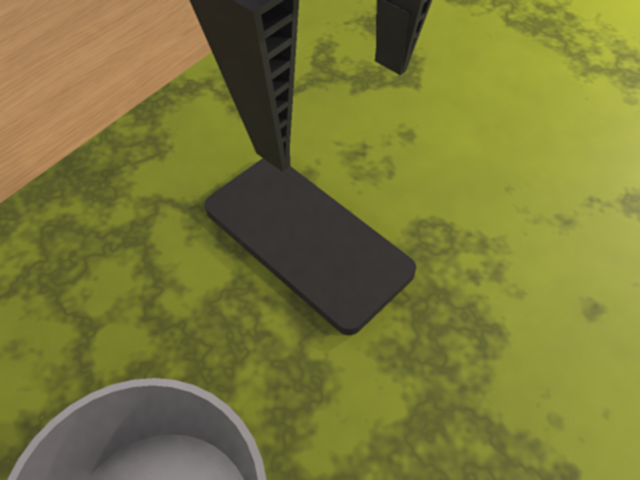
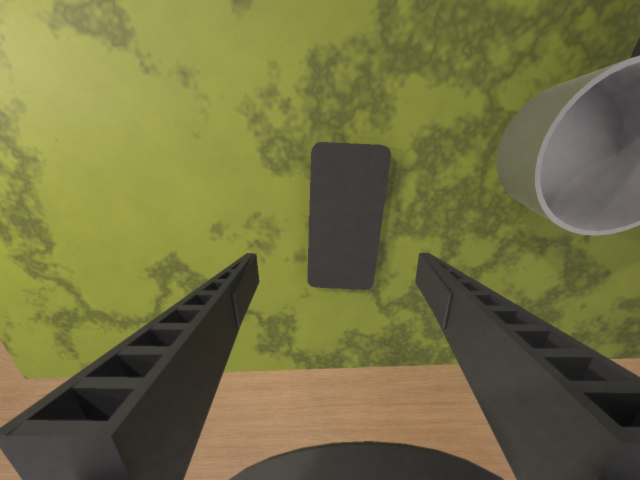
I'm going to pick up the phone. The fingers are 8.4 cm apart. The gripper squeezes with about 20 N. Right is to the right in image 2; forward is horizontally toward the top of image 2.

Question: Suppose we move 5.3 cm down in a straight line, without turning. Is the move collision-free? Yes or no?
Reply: Yes
